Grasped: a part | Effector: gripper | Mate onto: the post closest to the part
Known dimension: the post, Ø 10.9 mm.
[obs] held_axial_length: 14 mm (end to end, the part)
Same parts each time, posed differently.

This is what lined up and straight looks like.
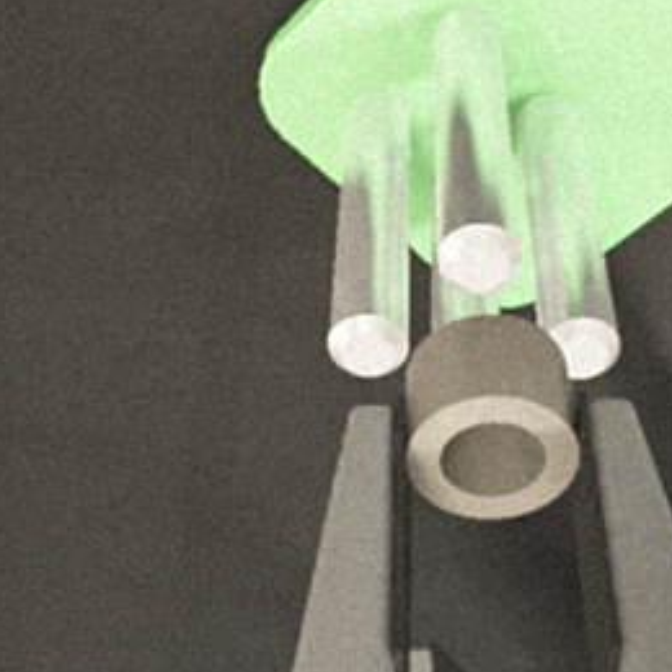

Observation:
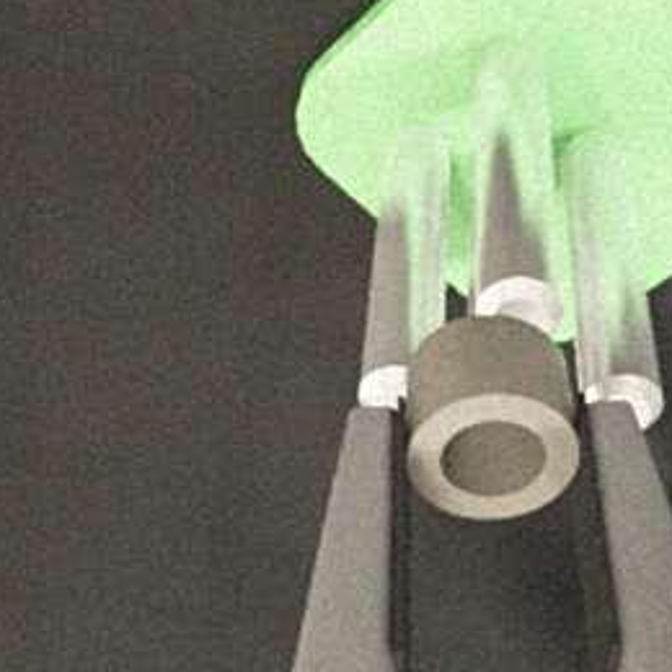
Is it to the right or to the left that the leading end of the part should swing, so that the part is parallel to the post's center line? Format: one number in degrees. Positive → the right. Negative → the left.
3
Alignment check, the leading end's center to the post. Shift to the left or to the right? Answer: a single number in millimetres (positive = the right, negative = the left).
4.2

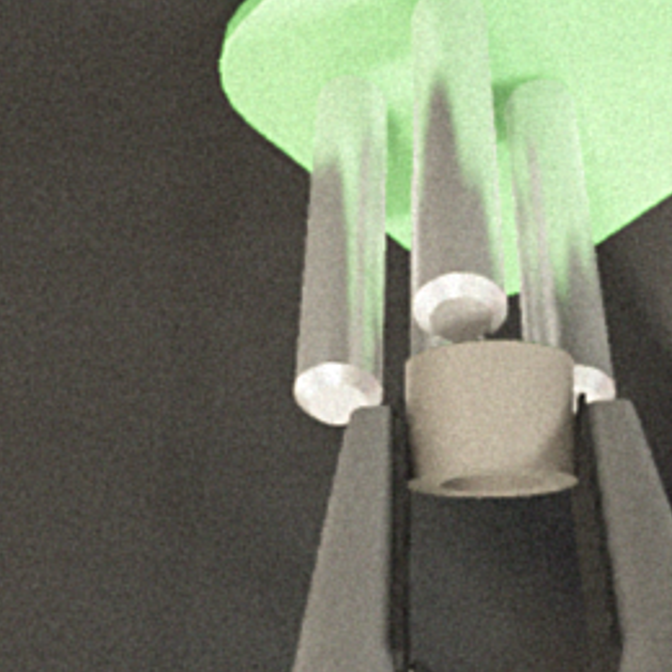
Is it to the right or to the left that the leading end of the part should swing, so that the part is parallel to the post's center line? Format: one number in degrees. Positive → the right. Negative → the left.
-1
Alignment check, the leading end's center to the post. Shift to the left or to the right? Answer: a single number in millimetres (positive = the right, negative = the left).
-3.0
